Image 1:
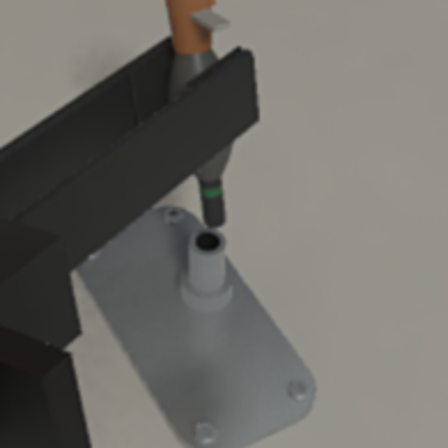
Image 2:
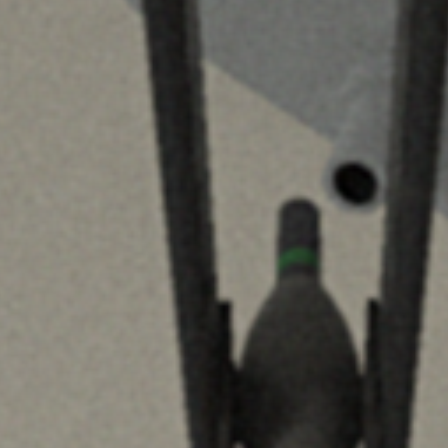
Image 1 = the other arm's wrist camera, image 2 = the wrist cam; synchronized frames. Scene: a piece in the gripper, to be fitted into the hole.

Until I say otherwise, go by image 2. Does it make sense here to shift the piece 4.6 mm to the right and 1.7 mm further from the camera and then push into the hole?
Not yet. Swing the piece's rear end 18 deg to the left and 5 deg nearer to the camera, pivoting on its tip. Then make that move, and push it straight in.
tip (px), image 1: (215, 222)
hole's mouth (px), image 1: (207, 241)
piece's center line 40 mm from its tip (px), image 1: (194, 54)
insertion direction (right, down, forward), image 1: [0.04, 0.63, 0.78]
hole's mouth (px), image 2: (355, 183)
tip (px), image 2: (298, 213)
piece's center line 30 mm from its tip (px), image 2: (299, 420)
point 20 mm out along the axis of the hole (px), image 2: (311, 282)
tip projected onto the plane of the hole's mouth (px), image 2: (325, 155)
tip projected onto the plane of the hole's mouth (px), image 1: (213, 257)
